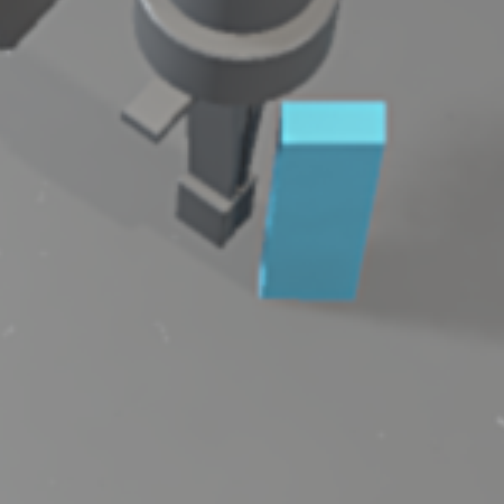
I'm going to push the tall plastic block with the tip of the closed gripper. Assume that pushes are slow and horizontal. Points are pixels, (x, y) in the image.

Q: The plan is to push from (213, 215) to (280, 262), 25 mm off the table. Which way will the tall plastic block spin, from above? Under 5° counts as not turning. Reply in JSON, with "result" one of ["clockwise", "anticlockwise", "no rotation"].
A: {"result": "anticlockwise"}
